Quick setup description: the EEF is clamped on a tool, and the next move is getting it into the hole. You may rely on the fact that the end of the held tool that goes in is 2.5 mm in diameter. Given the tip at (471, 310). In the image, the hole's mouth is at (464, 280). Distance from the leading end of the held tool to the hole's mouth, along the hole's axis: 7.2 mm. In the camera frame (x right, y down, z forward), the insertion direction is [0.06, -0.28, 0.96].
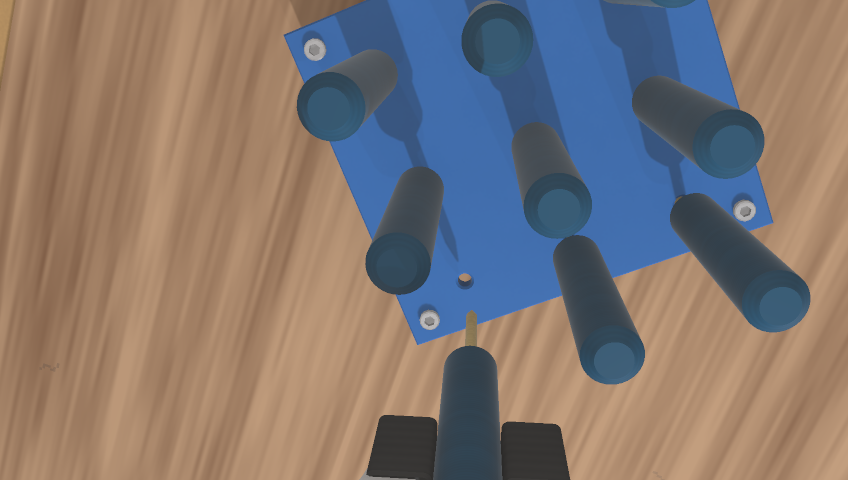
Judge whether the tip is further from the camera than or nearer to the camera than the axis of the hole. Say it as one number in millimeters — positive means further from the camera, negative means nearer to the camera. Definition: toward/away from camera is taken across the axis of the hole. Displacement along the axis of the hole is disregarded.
4.5
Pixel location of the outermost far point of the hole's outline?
(464, 287)
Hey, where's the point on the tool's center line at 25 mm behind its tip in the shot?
(470, 357)
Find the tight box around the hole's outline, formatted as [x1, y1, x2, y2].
[457, 274, 471, 287]
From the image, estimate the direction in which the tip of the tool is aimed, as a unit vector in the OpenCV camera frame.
[0.06, -0.28, 0.96]
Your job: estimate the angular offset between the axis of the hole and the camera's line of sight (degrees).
20
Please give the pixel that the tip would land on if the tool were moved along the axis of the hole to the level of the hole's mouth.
(472, 299)
